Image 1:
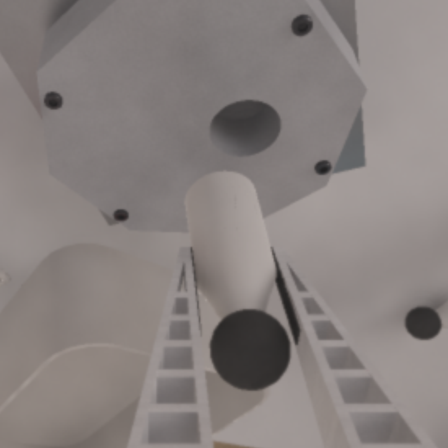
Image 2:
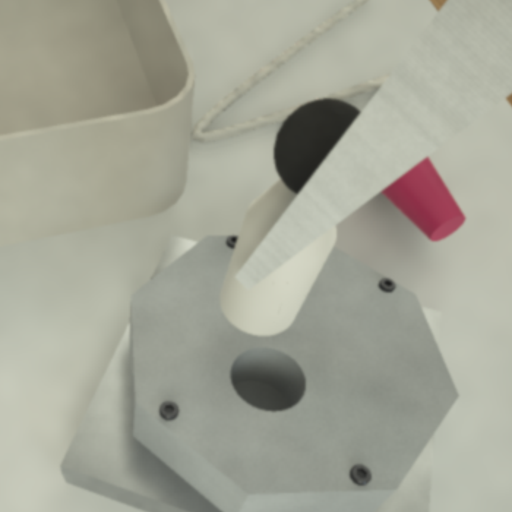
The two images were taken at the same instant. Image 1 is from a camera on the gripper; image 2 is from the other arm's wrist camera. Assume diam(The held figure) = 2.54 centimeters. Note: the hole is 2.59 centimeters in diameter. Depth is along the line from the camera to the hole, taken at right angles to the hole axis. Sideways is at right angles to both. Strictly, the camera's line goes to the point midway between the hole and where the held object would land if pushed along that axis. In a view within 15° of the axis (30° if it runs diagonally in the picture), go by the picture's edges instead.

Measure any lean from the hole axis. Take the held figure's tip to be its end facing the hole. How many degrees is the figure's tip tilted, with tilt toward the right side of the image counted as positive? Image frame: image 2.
-4°

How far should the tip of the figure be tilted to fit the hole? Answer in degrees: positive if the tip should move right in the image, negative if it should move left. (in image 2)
+4°

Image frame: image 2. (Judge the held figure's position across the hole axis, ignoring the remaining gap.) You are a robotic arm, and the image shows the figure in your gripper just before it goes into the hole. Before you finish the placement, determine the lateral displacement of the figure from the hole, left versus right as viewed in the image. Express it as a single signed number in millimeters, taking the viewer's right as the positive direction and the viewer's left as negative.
-11.3 mm

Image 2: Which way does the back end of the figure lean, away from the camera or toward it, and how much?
Toward the camera, 4 degrees.

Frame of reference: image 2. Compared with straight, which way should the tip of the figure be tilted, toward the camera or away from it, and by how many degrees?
Toward the camera, 4°

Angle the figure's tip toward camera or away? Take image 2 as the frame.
toward

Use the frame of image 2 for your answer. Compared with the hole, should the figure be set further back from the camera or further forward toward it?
Further forward

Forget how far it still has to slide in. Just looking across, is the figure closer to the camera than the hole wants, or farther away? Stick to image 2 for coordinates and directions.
farther away

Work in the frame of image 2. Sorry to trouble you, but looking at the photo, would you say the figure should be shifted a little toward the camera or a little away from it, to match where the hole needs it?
toward
